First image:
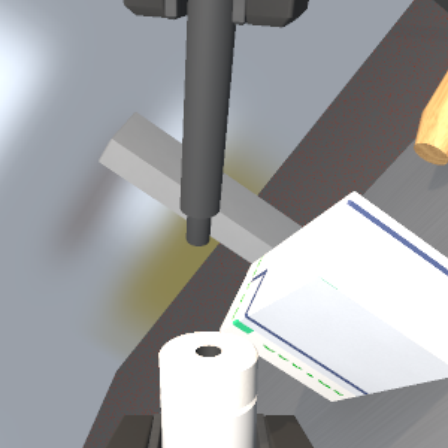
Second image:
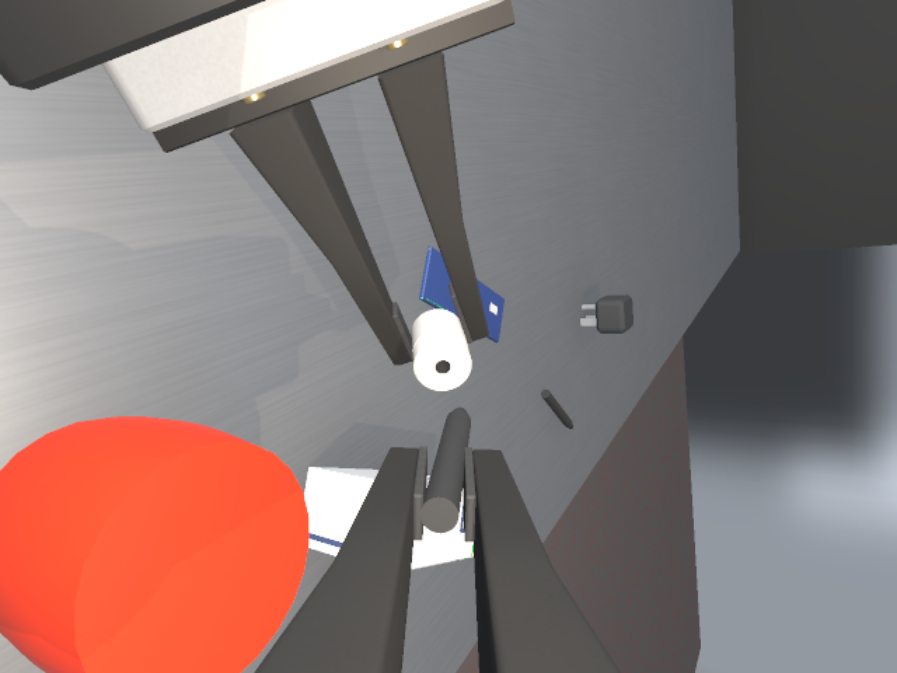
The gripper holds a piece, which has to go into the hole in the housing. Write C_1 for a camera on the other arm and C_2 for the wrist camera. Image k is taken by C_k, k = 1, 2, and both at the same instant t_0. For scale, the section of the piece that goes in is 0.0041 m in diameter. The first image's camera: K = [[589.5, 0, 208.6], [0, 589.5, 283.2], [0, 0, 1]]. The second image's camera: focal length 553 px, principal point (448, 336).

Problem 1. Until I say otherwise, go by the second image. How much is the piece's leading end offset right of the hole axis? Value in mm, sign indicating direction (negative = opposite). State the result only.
2.5

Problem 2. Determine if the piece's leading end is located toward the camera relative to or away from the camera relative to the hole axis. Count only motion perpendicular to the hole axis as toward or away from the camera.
Away

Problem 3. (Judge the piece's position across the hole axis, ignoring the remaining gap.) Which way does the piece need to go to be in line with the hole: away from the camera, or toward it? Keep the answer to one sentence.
It needs to go toward the camera.

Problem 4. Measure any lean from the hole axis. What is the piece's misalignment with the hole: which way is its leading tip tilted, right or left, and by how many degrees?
Right, 7 degrees

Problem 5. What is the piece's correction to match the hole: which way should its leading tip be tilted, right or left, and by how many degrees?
Left, 7 degrees

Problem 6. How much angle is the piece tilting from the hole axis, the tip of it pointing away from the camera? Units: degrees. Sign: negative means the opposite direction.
18

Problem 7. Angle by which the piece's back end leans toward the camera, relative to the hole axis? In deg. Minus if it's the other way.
18

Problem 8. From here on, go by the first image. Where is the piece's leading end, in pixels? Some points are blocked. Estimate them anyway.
(197, 239)

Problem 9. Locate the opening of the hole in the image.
(208, 351)

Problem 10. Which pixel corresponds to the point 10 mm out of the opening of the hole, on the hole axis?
(208, 298)

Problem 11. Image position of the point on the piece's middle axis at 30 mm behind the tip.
(208, 65)

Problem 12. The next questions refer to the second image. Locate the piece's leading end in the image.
(460, 414)

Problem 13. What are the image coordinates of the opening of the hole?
(442, 367)

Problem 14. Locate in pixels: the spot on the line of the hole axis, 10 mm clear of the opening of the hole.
(445, 384)

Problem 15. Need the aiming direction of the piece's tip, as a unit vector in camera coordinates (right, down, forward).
[0.08, -0.17, 0.98]

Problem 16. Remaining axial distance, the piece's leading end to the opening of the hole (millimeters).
19.1 mm

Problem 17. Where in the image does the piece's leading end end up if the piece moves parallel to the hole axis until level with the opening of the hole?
(453, 377)

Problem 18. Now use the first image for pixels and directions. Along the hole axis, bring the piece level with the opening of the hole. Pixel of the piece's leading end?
(199, 339)
